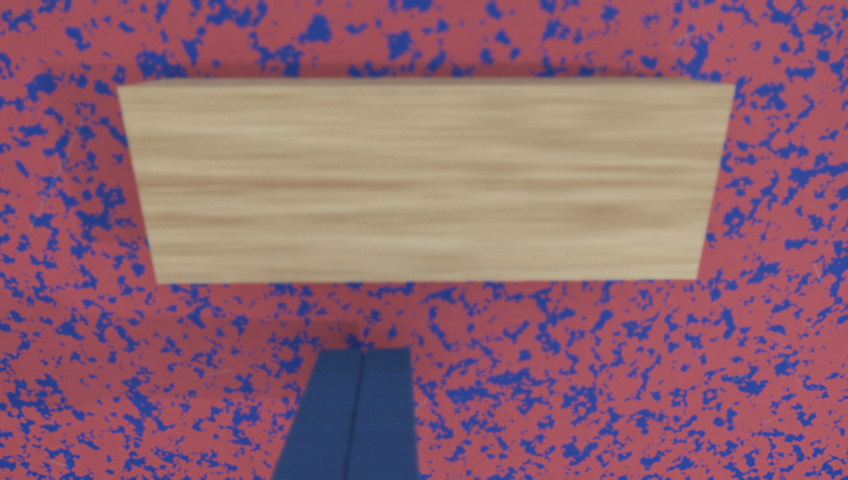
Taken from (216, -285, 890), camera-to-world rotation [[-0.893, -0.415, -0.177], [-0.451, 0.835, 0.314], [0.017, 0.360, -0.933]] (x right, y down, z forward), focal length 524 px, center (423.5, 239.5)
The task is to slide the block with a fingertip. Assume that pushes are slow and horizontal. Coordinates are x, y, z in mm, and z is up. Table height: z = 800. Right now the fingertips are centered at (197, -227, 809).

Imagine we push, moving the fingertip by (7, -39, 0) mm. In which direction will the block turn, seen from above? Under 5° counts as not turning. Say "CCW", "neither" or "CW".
neither
